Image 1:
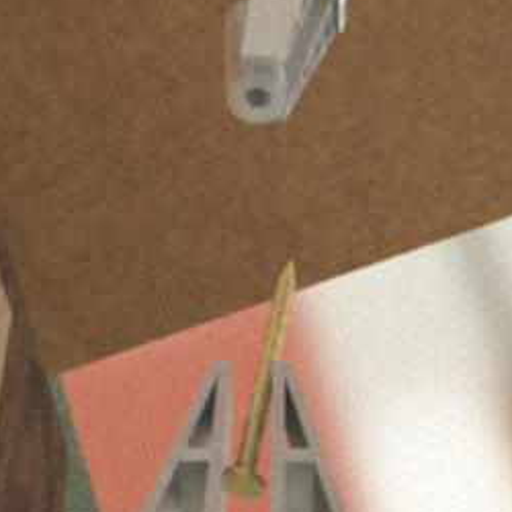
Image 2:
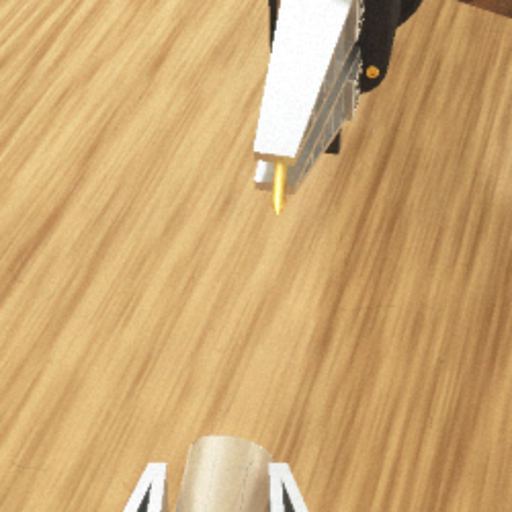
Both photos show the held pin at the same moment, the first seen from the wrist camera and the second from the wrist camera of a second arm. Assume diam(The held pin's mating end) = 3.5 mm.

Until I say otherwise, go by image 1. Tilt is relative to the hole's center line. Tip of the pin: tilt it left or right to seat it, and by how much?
Left by 15.7°

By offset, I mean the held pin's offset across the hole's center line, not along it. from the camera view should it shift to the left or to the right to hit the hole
to the left

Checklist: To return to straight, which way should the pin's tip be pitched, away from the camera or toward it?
The tip should be pitched 4.2° away from the camera.

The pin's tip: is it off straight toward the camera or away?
Toward, by 4.2°.

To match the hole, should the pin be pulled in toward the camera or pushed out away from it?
Pushed out

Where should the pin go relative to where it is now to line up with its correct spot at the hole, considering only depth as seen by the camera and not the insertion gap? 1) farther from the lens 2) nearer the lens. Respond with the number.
1

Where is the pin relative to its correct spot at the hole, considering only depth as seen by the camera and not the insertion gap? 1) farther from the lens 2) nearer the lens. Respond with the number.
2
